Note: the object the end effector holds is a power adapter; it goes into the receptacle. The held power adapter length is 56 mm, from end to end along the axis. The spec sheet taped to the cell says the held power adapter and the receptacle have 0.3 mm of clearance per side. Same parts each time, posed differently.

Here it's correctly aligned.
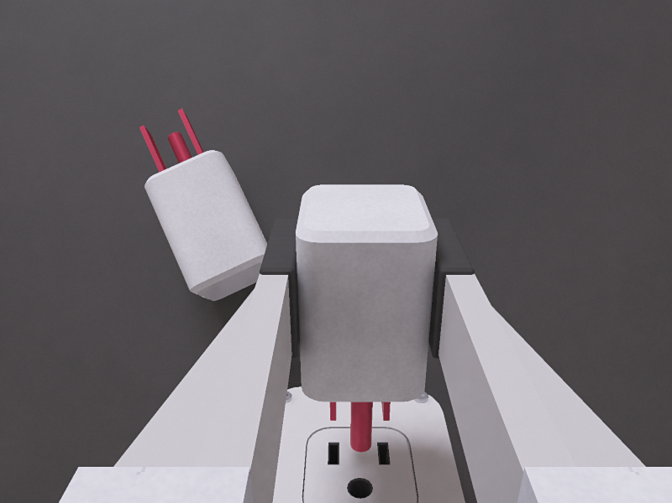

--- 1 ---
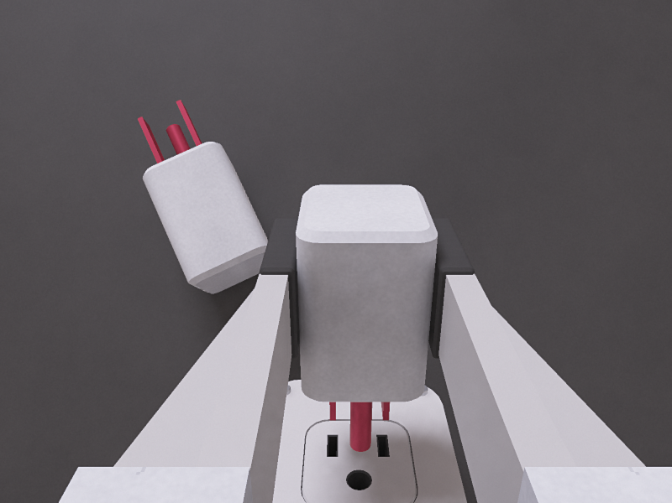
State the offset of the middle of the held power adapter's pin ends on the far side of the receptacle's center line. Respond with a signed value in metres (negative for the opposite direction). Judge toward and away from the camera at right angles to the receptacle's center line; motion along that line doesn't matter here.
0.0000
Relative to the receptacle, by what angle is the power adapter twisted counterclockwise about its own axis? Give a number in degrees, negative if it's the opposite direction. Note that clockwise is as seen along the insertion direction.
0
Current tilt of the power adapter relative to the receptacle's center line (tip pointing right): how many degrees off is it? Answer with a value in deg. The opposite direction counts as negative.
0
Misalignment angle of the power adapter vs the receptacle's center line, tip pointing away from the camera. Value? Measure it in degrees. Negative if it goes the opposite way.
0
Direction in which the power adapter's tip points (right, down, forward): [0.00, 0.90, 0.44]
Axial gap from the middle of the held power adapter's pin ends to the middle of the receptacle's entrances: 0.0107 m

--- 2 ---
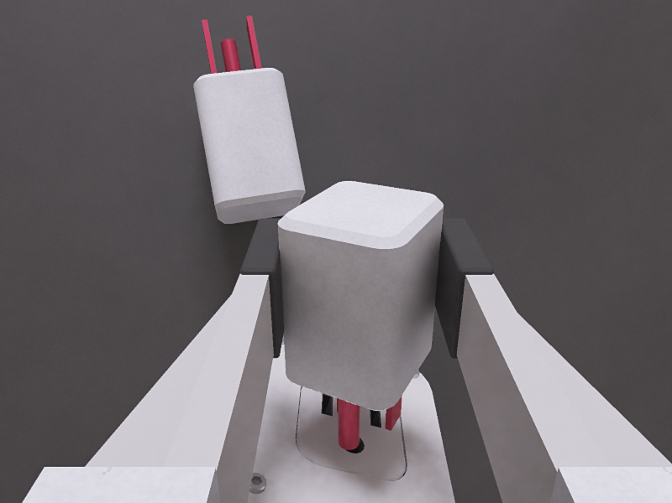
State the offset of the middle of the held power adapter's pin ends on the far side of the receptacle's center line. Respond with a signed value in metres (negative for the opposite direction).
-0.0030
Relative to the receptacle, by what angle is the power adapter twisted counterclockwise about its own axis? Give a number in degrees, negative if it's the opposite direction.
-27
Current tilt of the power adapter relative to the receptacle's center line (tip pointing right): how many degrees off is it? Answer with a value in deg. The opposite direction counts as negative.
17
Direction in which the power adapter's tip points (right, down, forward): [0.00, 0.90, 0.44]
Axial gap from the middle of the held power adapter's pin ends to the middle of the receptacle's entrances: 0.0029 m

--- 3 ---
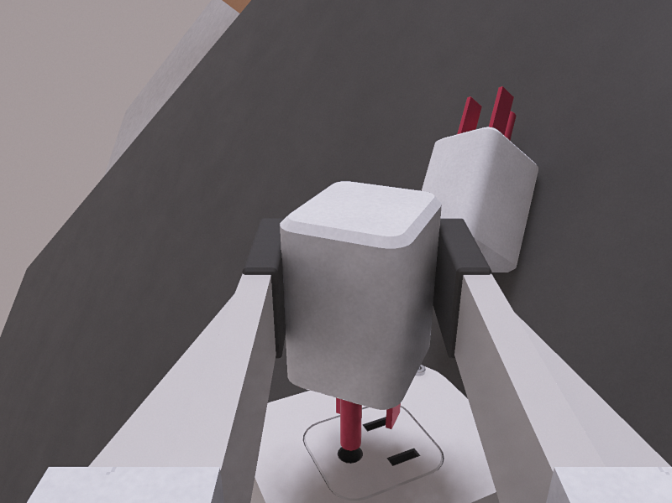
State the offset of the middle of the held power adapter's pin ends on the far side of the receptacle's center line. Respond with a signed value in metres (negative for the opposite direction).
-0.0014
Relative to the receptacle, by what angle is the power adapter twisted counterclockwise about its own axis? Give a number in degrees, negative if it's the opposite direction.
41
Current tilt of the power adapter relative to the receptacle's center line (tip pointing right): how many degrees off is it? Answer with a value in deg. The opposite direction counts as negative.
0
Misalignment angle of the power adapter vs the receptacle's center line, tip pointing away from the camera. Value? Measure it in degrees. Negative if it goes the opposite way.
1
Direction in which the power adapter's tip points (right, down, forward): [0.00, 0.90, 0.44]
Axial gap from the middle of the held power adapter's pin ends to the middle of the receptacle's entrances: 0.0069 m

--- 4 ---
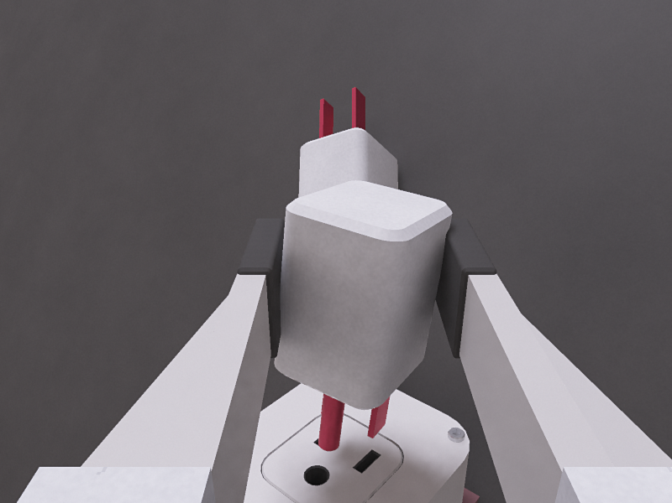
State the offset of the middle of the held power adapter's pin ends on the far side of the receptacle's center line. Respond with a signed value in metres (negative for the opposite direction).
-0.0009
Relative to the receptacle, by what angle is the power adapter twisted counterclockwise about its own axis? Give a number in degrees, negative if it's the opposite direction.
9
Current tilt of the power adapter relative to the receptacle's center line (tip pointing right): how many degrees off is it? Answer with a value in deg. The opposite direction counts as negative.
-6
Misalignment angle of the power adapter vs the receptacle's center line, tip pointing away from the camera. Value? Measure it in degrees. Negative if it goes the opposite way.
-3
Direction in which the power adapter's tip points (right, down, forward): [-0.11, 0.92, 0.38]
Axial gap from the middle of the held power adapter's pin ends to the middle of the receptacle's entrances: 0.0100 m

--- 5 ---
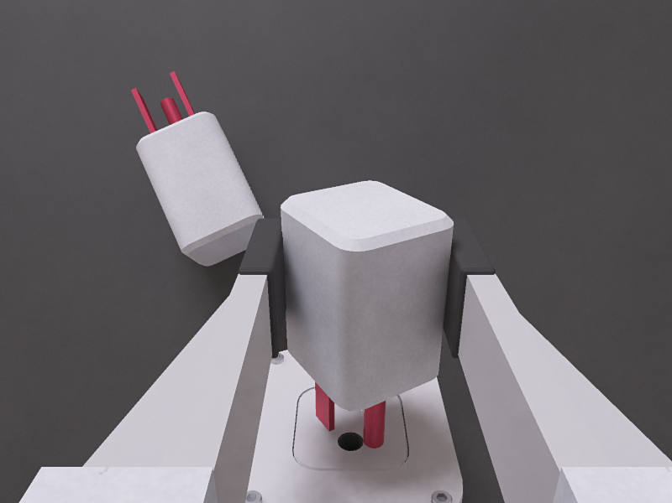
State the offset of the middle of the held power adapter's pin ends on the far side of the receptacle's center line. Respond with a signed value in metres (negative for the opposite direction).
-0.0038
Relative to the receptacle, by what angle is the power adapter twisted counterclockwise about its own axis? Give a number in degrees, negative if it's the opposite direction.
32
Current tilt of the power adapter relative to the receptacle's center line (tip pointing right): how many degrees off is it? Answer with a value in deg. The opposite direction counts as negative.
0
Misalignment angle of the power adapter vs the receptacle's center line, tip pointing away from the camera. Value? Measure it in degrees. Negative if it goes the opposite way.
1
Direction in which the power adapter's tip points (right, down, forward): [0.00, 0.90, 0.45]
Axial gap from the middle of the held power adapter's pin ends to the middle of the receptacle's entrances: 0.0027 m
